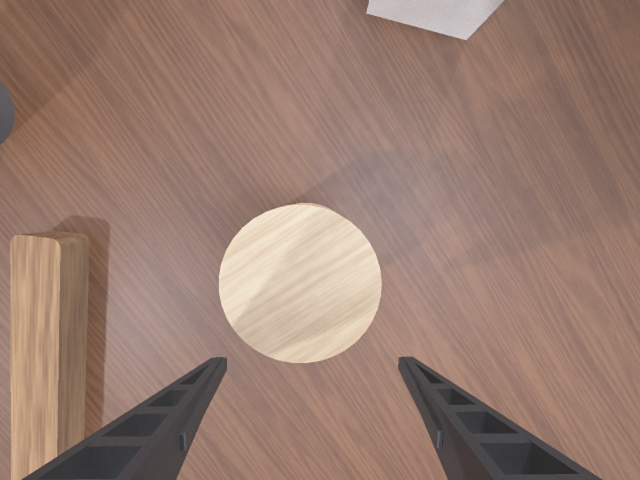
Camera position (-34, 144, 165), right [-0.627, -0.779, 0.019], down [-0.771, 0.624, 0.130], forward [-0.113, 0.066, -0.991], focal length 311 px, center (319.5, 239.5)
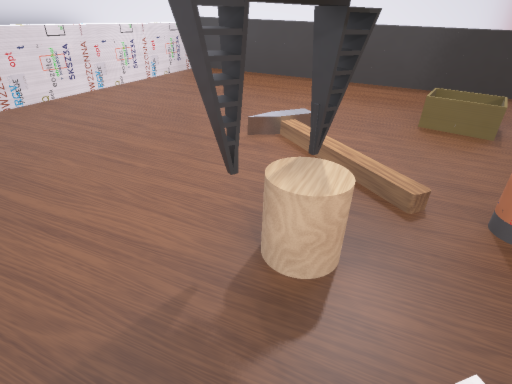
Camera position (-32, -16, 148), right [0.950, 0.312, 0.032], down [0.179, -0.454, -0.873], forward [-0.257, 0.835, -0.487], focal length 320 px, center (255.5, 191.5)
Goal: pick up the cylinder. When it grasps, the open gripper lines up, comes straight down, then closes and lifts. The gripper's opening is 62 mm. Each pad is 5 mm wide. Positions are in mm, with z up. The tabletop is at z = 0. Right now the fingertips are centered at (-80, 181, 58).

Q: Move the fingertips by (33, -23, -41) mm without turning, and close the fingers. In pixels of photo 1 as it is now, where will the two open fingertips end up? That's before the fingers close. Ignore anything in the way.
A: (242, 239) and (372, 240)

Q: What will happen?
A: It's held firmly, and lifts cleanly.

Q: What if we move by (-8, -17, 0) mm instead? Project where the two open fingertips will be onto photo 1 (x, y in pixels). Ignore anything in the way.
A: (277, 350) and (449, 350)

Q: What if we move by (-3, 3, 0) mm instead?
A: (226, 373) and (396, 373)

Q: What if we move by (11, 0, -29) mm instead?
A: (228, 312) and (366, 312)
